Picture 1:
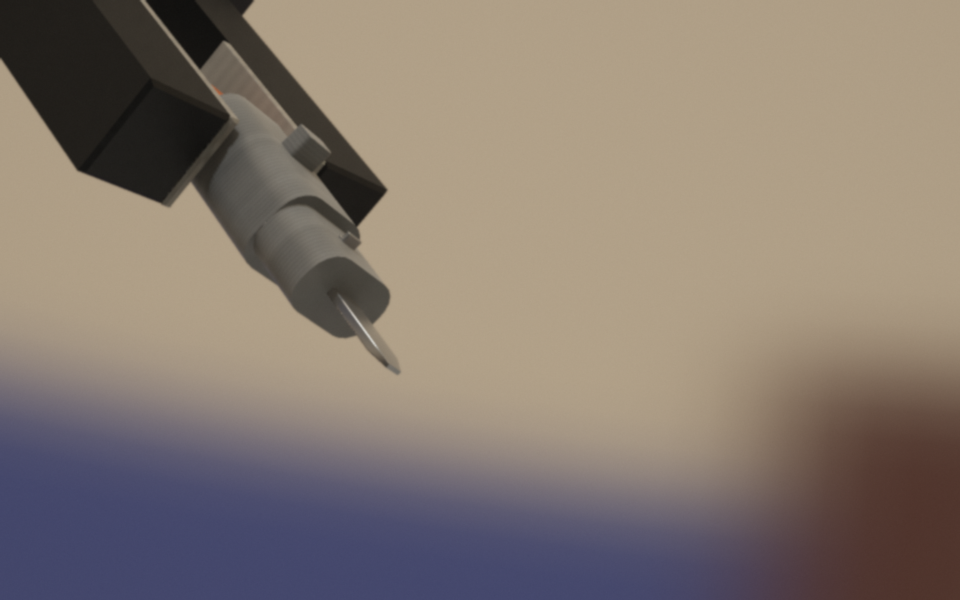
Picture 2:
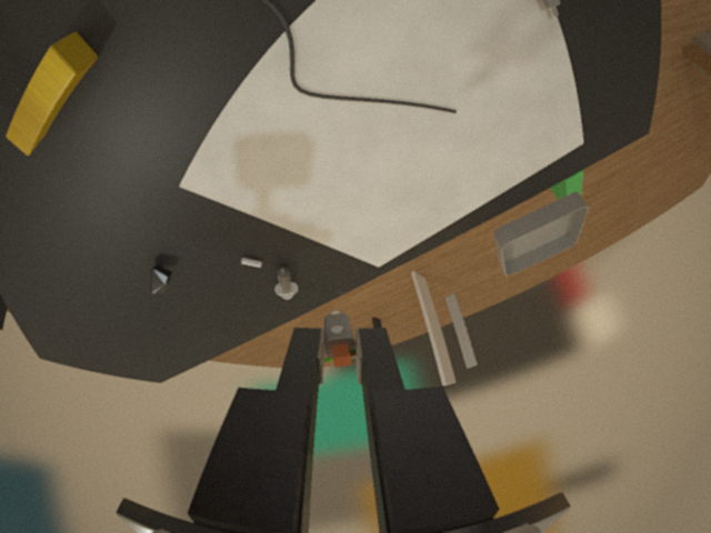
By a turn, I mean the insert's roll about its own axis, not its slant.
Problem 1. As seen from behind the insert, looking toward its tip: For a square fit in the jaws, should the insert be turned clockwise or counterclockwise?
clockwise
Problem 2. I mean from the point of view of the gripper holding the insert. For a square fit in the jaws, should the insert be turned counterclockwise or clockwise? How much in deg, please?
clockwise, 9 degrees
